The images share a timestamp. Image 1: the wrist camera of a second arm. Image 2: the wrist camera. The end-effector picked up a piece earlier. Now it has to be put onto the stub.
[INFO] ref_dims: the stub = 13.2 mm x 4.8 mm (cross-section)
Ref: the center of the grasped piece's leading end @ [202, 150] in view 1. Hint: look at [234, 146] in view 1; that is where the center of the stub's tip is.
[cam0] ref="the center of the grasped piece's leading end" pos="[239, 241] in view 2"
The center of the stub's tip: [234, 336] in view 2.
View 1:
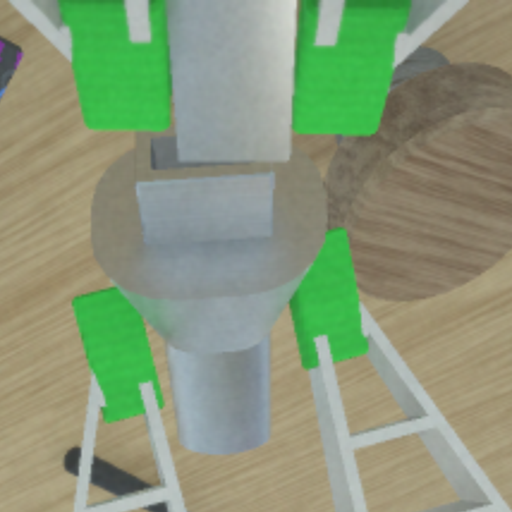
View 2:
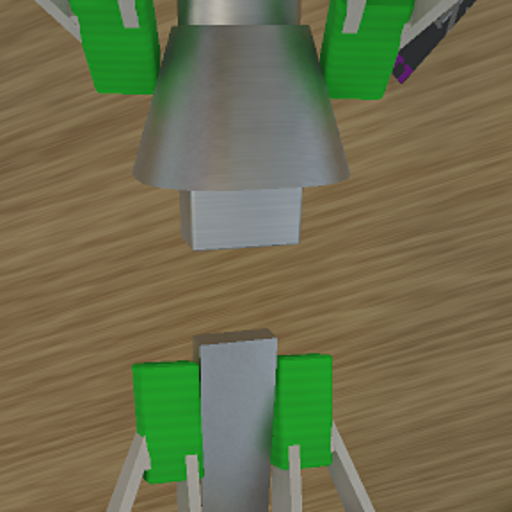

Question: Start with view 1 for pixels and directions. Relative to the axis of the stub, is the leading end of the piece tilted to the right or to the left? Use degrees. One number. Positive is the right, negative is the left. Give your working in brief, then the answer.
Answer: Leading end at [202, 150]
50 mm back along its center line: [220, 386]
If it were straight, that would be at [216, 388]
The difference has a component of 4.9 px to the right
At about 5.4 px/mm, that's 4.9 / 5.4 = 0.9 mm
Its rear end leans asin(0.9 / 50) = 1° that way, so its leading end points to the left
=> -1
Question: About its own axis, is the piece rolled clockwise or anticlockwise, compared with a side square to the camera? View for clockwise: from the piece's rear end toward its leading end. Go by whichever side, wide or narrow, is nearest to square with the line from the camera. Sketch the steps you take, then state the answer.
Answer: Across its leading end, its midline runs from [134, 155] to [271, 145]
Square to the camera, that would run from [134, 157] to [271, 143]
So it's rolled about 2° anticlockwise
=> anticlockwise
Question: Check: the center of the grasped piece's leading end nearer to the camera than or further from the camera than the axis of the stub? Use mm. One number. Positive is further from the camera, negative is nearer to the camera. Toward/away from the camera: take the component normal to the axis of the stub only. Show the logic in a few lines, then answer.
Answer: View 1: leading end at [202, 150], stub at [234, 146]
View 2: leading end at [239, 241], stub at [234, 336]
Let g be the gap along the axis, d the offset away from view 1's camera, and s the offset to the right in view 1
s ≈ -4.1 mm
In view 1 it looks 0.3 mm out along the axis: 0.76 g - 0.65 d - 0.01 s = 0.3
In view 2 it looks 15.8 mm out along the axis: 0.94 g + 0.33 d - 0.09 s = 15.8
Solving: g = 11.7 mm, d = 13.3 mm
=> 13.3
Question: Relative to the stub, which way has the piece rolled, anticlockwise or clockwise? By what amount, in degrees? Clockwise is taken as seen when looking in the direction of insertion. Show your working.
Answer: Across its leading end, its midline runs from [134, 155] to [271, 145]
Matched to the stub, that would run from [134, 151] to [271, 148]
So it's rolled about 4° clockwise
=> clockwise, 4 deg
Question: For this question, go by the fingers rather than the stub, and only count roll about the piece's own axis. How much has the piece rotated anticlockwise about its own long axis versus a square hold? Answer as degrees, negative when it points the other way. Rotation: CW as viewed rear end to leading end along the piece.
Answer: 15
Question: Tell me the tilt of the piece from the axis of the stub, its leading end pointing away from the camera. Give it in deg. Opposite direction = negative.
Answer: -1
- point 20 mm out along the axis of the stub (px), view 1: [237, 273]
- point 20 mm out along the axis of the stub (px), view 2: [237, 205]
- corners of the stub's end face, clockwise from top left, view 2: [192, 335], [267, 328], [277, 337], [200, 345]
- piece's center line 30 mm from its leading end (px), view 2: [239, 26]
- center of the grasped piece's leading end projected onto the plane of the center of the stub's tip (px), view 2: [238, 309]
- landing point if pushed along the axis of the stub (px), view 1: [198, 67]
